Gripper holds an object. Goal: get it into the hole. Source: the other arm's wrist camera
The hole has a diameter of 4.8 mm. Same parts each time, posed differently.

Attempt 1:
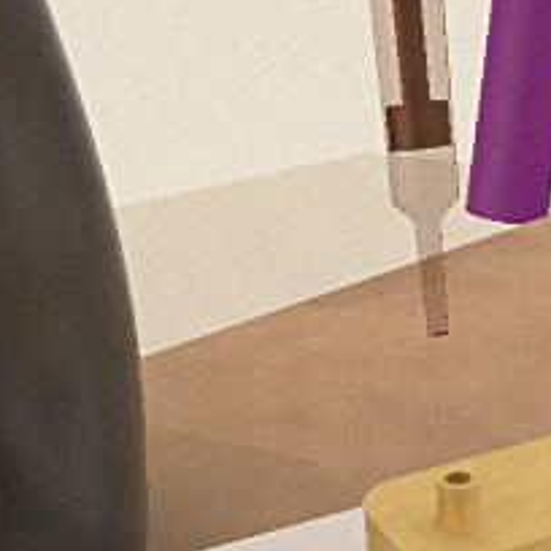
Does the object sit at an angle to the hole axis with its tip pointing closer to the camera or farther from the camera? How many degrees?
11° closer

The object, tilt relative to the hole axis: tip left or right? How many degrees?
4° right

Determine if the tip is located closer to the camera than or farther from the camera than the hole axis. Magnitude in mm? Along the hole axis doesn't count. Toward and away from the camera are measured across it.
1.7 mm farther
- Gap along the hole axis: 25.4 mm

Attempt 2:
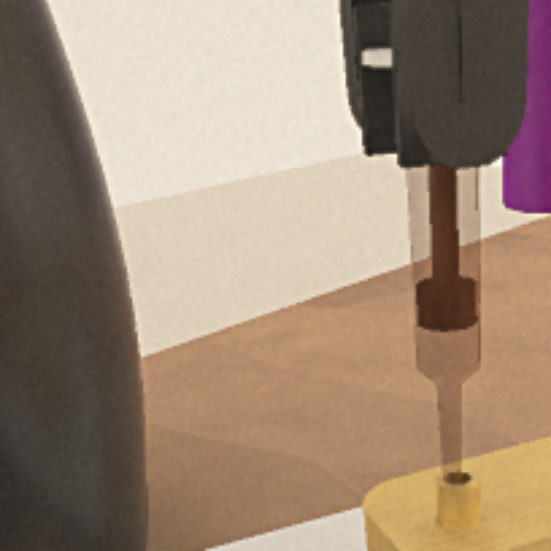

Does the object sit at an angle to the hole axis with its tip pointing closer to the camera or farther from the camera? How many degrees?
1° closer

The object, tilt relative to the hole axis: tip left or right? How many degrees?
0°

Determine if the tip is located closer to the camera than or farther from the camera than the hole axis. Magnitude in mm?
0.5 mm closer
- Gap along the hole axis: 0.4 mm

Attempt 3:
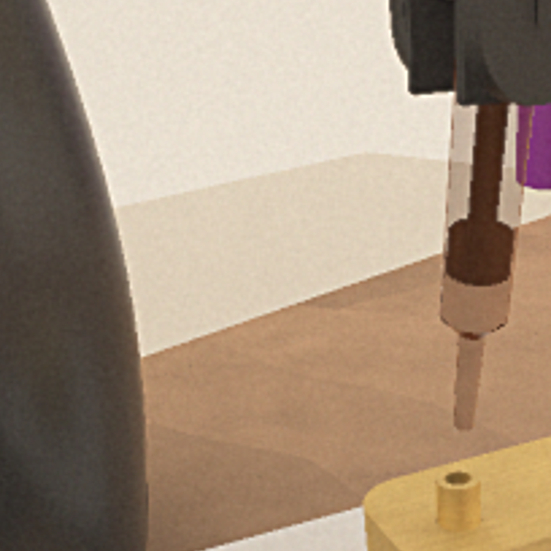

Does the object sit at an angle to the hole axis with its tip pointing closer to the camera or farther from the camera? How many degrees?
11° farther

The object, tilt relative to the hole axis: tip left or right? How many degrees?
5° left

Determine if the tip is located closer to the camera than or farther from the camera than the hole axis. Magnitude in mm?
0.5 mm closer
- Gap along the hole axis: 10.4 mm

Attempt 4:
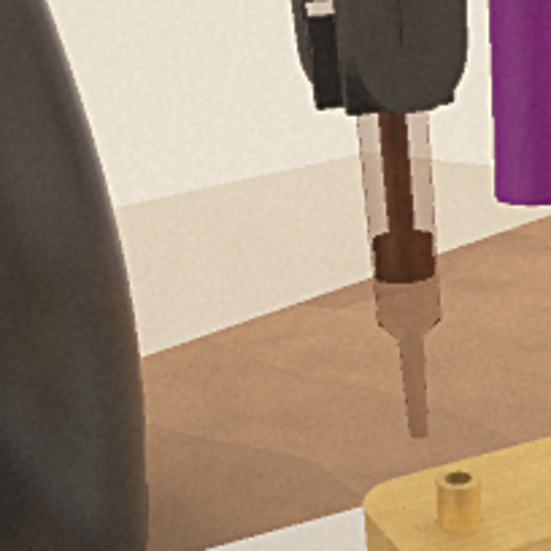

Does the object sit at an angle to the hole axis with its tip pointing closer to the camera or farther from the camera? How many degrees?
1° closer

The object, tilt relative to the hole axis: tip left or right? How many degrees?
2° right

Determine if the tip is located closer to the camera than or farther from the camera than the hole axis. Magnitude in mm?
4.3 mm farther
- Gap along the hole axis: 6.5 mm

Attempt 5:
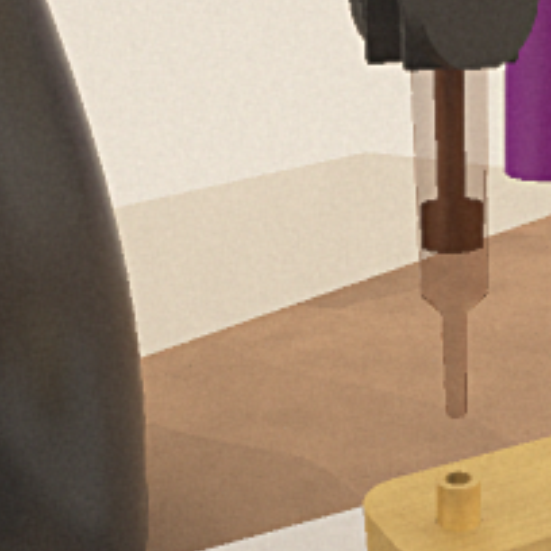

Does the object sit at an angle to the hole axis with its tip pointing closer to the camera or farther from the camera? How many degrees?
0°

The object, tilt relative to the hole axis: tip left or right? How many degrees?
0°

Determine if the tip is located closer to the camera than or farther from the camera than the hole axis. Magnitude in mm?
0.0 mm
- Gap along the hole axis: 12.1 mm

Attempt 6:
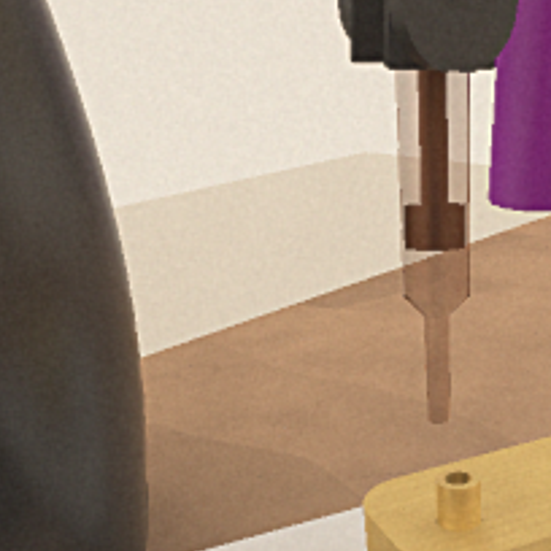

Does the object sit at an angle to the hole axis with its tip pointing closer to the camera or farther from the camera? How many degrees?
7° closer

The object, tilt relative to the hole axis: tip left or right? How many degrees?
1° left

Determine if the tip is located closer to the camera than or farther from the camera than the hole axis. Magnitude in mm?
1.6 mm closer
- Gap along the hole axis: 11.8 mm

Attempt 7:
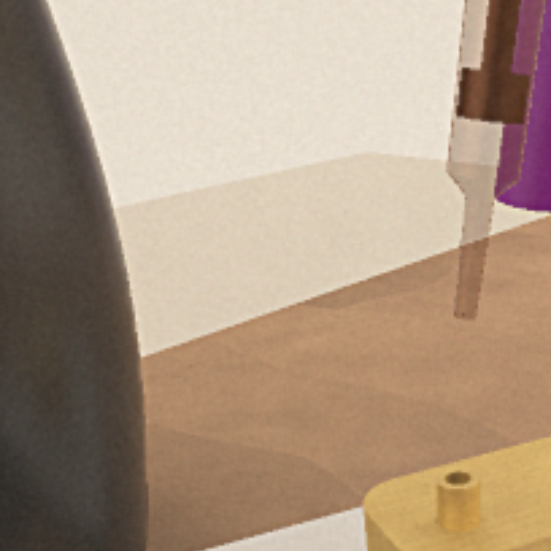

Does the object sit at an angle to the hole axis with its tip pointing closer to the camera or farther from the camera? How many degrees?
4° closer

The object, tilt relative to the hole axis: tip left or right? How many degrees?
8° left

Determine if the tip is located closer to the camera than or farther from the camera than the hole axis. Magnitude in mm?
3.4 mm closer
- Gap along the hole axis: 29.8 mm

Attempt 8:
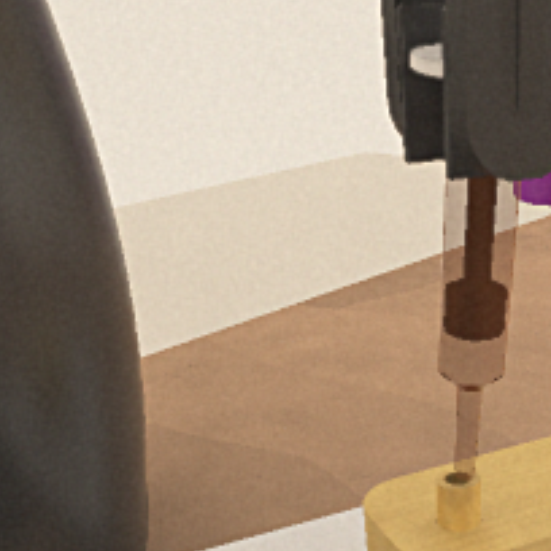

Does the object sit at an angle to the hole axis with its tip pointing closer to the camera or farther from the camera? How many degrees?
7° farther

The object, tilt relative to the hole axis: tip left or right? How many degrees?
4° left

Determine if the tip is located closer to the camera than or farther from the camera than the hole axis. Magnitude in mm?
0.0 mm
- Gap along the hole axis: 0.8 mm
